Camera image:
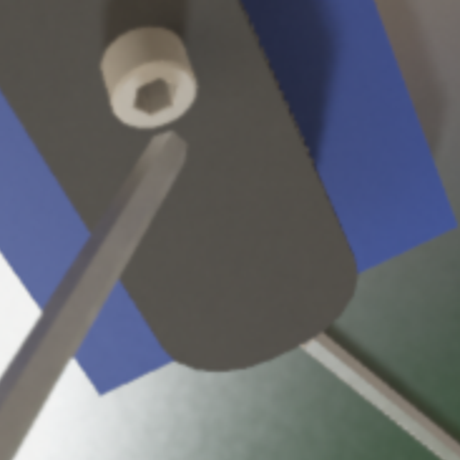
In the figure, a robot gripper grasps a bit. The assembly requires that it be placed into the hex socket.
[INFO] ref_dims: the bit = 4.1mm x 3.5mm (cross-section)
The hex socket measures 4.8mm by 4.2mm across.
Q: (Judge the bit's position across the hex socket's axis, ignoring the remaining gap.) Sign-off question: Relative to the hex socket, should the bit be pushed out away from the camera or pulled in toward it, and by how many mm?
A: In toward the camera, 4.4 mm
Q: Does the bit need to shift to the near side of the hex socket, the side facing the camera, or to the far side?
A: near
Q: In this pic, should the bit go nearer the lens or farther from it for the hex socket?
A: Nearer
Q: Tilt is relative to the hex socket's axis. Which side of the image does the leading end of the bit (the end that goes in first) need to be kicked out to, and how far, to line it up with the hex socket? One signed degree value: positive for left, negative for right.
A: 19°
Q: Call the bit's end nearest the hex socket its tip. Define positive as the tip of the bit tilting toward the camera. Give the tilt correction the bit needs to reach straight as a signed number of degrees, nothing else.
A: 29
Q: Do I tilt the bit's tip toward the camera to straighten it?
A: Yes.
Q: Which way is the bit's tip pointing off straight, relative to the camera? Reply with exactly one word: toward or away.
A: away
